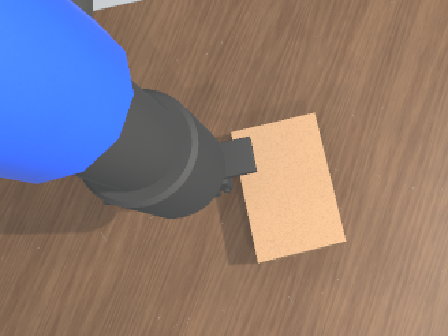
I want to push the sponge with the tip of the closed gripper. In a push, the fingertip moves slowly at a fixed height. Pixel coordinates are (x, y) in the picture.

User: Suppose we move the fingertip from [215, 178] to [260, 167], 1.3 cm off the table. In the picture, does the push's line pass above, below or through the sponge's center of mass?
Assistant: Above it

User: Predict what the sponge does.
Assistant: It slides, and turns clockwise by about 15° (seen from above).
